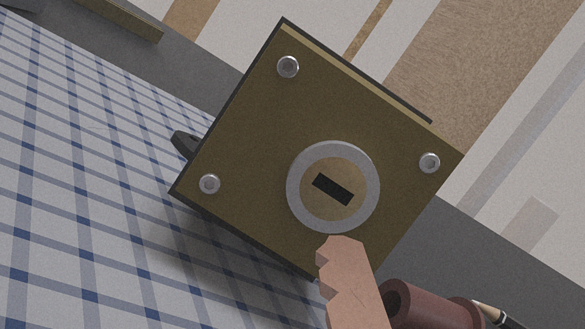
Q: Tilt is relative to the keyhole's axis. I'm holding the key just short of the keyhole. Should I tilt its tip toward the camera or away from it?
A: Away from the camera.
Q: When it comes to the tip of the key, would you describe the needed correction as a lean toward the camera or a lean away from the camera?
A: Away
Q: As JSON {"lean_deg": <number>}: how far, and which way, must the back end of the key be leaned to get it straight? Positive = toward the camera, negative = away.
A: {"lean_deg": 2}
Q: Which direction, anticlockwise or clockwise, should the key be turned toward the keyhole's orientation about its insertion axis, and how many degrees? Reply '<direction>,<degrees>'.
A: clockwise,33
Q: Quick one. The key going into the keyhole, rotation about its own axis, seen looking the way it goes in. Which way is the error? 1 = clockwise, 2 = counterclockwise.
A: 2
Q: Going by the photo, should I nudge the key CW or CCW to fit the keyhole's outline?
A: Nudge it 33° CW.
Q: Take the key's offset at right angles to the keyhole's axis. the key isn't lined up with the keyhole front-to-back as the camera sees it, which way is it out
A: back, away from the camera
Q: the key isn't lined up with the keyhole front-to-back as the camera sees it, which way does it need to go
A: forward, toward the camera
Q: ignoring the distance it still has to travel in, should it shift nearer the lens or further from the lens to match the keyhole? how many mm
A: nearer the lens, 1.8 mm
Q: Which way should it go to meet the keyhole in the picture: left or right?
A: Right
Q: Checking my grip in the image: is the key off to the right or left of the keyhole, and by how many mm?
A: Left, 1.3 mm
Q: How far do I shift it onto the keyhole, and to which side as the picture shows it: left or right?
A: 1.3 mm to the right
